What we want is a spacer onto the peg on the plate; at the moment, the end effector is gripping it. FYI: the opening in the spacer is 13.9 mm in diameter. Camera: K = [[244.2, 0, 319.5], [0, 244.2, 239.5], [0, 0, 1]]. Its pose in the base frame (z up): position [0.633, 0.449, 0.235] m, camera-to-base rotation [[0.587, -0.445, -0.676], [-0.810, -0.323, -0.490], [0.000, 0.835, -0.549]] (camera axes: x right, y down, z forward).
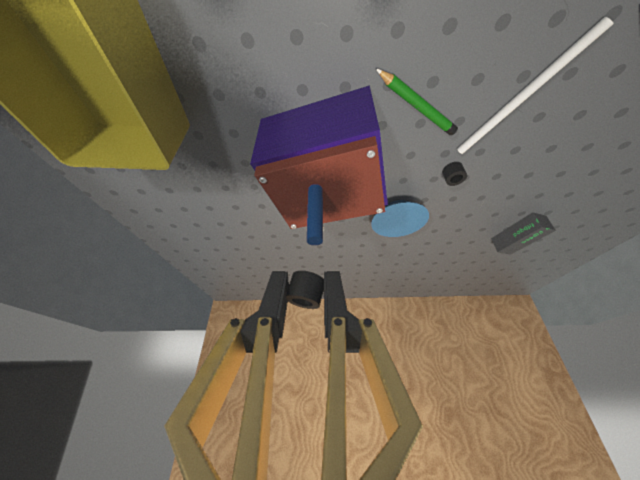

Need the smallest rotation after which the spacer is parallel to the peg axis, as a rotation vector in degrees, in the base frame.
[10, 8, 0]
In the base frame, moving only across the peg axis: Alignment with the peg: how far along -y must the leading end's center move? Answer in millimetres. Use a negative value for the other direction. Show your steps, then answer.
Move right ≈ 3.6 mm, along [0.56, -0.83, 0.00]
Move farther from the camera ≈ 3.3 mm, along [-0.83, -0.56, 0.00]
y: 3.6 × -0.83 + 3.3 × -0.56 = -4.8 mm
Answer: +4.8
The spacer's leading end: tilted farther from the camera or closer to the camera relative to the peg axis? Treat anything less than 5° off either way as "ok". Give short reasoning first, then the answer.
If it were straight, the spacer would be seen about 66° from end-on
It's seen about 68° from end-on
Its rear end leans 68 - 66 = 2° farther from the camera, so its leading end points closer to the camera
Answer: ok
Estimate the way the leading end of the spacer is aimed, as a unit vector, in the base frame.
[0.14, -0.17, -0.98]
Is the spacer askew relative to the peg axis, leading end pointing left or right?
Right
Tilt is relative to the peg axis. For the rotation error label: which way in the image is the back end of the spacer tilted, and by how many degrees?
Left, 13°
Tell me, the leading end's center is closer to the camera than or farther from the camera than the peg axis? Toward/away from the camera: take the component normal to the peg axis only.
Closer
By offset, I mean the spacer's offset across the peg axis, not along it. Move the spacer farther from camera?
Yes
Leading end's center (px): (308, 278)
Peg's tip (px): (314, 241)
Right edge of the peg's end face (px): (323, 241)
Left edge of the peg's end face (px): (306, 241)
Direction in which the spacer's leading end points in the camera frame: [0.22, -0.82, 0.53]
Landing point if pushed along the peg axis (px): (309, 238)
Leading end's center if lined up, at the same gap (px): (314, 280)
